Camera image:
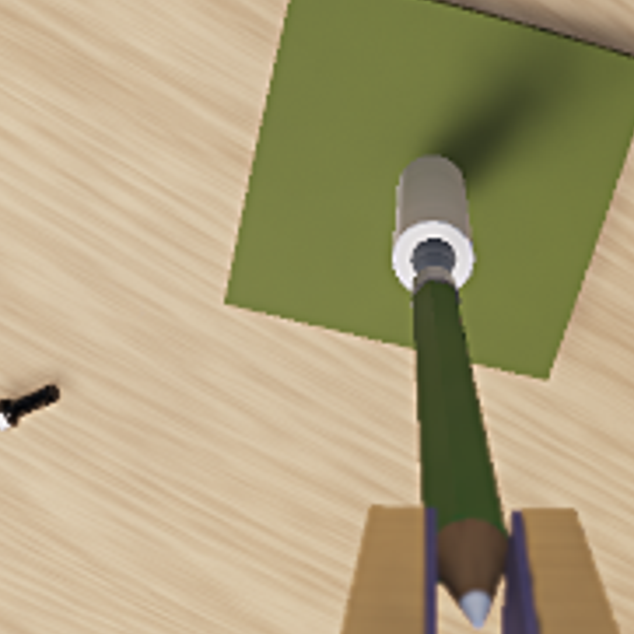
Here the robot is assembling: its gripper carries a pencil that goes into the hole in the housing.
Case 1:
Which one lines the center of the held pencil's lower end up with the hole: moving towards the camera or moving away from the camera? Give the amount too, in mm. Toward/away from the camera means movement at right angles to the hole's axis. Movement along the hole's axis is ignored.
0.2 mm towards

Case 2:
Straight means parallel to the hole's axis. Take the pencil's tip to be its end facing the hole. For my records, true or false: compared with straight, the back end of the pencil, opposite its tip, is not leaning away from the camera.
True

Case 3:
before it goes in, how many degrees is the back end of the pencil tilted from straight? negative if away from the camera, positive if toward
+9.5°

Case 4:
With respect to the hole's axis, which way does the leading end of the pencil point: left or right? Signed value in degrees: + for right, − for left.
-1.5
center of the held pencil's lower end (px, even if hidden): (433, 287)
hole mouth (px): (433, 259)
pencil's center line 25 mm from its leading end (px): (438, 320)
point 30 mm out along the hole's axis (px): (435, 317)
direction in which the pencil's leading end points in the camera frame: [-0.02, -0.27, 0.96]
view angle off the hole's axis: 21.6°
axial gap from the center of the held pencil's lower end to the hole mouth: 15.1 mm
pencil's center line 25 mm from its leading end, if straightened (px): (435, 341)
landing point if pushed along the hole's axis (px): (433, 260)
